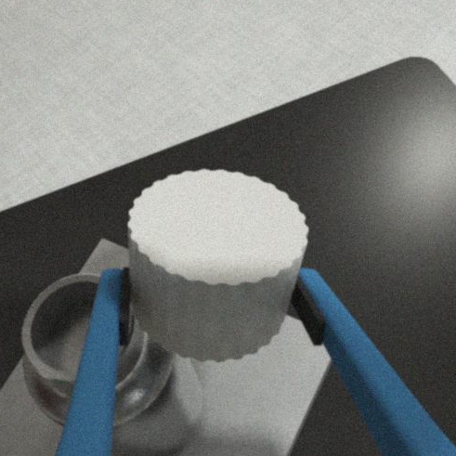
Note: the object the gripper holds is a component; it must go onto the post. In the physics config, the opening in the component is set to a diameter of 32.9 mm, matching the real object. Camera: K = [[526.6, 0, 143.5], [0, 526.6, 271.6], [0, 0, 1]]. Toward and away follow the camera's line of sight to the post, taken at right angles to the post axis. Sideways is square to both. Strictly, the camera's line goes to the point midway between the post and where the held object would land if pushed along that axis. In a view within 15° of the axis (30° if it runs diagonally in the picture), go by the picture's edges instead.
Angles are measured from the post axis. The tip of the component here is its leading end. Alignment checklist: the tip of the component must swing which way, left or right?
right

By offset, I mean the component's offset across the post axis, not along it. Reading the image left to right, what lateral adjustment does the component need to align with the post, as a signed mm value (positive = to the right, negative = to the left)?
-31.9 mm

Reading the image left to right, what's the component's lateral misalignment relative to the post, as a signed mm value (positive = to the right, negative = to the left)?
+31.9 mm

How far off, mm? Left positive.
-31.9 mm

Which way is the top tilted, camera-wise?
Away from the camera.

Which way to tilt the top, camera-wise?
Toward the camera.
